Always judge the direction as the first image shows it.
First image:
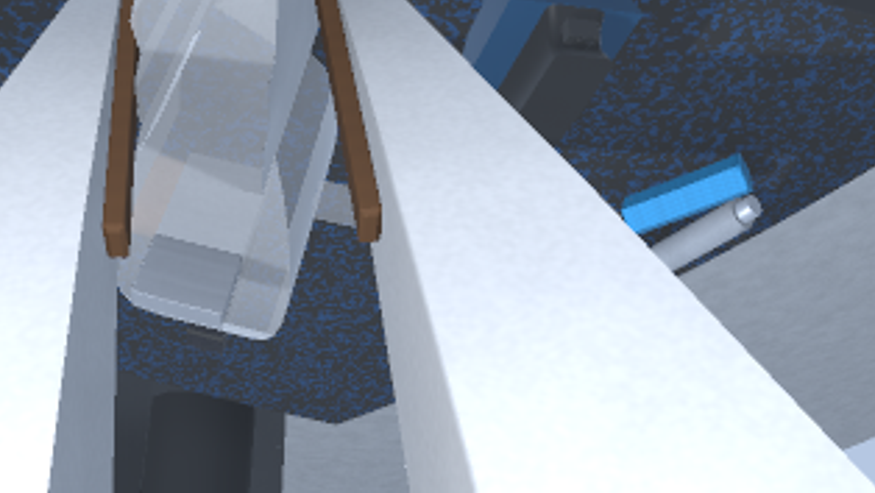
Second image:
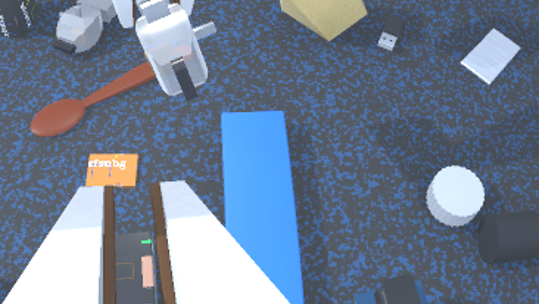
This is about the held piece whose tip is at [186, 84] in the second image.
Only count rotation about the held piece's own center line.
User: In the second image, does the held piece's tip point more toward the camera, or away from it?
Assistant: toward

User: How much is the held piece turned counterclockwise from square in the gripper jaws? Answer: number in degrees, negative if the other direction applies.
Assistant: -18

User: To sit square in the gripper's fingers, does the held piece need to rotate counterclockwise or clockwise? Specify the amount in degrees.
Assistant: counterclockwise, 18°
